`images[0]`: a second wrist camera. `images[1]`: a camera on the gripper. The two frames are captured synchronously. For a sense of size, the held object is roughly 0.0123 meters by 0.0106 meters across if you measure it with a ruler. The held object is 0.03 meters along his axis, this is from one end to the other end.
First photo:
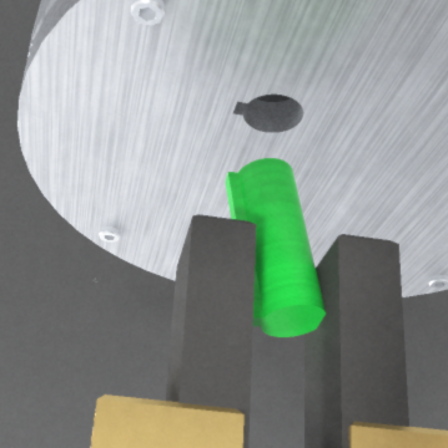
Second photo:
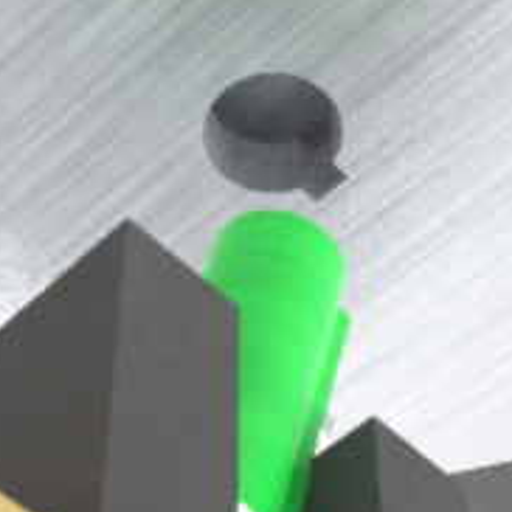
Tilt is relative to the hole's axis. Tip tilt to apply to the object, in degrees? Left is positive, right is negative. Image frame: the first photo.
-10°

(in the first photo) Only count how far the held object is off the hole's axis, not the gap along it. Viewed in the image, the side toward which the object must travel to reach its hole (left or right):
Right

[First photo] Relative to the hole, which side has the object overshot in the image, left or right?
Left

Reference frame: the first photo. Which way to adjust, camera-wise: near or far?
Far.

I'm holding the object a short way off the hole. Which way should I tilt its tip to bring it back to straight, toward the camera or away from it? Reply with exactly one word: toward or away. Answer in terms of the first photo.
toward

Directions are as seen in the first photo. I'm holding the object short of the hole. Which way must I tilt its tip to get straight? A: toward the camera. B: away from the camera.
A
